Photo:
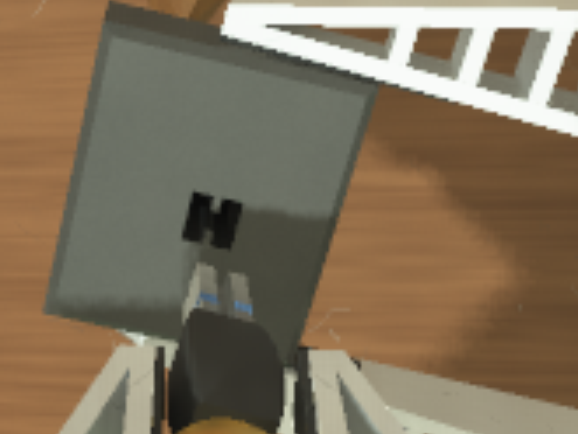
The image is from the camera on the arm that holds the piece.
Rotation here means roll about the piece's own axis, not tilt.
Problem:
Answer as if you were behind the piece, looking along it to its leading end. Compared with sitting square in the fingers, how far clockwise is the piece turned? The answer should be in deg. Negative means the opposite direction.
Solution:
16
